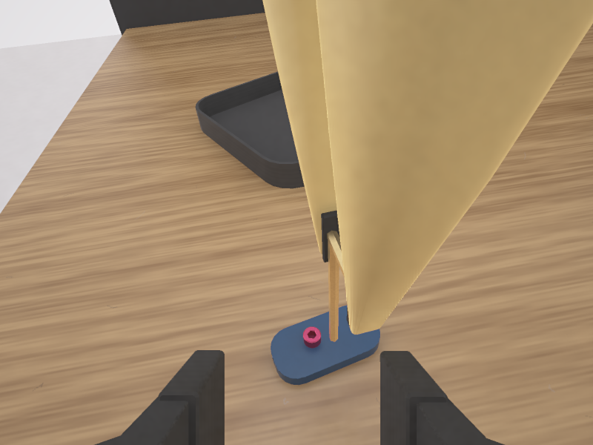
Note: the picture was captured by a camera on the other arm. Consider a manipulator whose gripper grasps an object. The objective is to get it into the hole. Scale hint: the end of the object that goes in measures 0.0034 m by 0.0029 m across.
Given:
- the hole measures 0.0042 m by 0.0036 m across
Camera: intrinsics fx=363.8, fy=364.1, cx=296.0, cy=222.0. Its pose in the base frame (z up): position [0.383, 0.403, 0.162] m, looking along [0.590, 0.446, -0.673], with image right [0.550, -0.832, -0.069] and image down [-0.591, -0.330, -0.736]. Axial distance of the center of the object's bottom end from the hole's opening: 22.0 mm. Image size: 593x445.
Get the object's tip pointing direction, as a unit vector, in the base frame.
[0.00, 0.00, -1.00]
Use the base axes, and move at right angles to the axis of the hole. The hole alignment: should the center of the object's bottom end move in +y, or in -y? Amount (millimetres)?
+y, 16 mm
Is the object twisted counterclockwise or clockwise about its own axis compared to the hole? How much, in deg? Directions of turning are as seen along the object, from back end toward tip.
Hard to tell from this view: somewhere between 18° clockwise and 17° counterclockwise. A closer look or another angle would help.
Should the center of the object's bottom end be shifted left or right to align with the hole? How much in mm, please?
left, 9 mm
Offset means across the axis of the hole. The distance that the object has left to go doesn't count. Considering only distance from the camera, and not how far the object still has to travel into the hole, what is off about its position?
It is too close to the camera
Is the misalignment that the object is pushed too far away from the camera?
No
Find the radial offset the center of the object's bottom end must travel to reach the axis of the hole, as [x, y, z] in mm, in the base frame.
[7.7, 15.6, 0.0]
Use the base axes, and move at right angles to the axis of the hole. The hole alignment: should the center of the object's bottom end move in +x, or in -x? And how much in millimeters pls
+x, 8 mm
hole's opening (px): (311, 334)
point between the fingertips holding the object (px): (346, 286)
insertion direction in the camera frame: [0.07, 0.74, 0.67]
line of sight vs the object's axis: 30°
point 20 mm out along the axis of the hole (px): (310, 308)
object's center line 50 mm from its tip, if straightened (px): (333, 248)
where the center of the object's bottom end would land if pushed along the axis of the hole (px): (333, 365)
